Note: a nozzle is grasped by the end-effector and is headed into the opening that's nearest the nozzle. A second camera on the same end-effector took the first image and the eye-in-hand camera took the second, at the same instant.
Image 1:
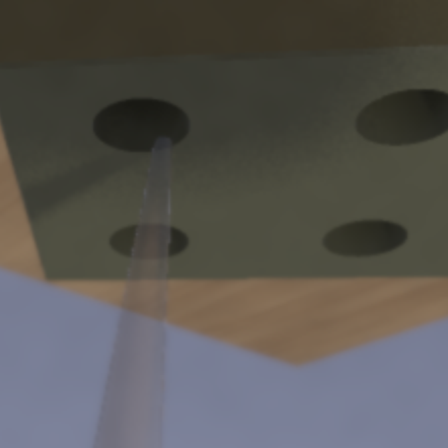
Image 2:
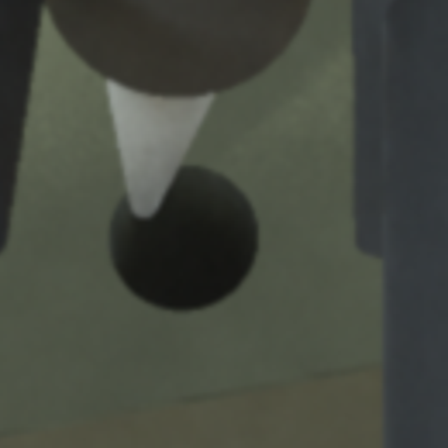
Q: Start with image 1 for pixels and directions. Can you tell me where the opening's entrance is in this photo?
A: (141, 126)

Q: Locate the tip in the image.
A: (163, 142)

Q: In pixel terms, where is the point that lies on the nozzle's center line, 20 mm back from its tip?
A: (142, 317)

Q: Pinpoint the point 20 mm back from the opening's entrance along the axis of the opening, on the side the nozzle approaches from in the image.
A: (136, 310)

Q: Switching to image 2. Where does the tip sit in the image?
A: (144, 203)

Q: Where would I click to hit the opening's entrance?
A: (183, 237)

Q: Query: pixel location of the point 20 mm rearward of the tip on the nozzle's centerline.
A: (154, 129)

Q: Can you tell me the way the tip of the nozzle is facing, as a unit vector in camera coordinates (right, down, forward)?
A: [-0.11, 0.35, 0.93]

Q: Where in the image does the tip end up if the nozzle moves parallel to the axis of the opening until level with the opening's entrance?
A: (144, 204)

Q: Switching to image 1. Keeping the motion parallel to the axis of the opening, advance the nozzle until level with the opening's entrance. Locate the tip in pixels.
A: (163, 139)

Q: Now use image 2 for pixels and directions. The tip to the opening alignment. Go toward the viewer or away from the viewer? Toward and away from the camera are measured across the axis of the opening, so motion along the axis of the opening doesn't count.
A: Toward

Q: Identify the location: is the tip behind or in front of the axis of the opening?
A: Behind

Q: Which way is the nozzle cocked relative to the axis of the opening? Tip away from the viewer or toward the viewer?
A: Away

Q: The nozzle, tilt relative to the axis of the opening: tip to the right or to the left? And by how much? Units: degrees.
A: 4.5° left

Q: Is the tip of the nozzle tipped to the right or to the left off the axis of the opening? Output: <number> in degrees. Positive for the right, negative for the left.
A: -4.5

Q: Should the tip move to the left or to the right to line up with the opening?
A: Right

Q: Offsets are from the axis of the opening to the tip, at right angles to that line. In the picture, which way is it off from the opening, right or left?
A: left

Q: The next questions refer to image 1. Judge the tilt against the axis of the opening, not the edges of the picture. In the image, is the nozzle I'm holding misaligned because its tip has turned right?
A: Yes

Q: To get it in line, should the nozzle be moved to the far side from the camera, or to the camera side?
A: To the camera side, 2.6 mm.
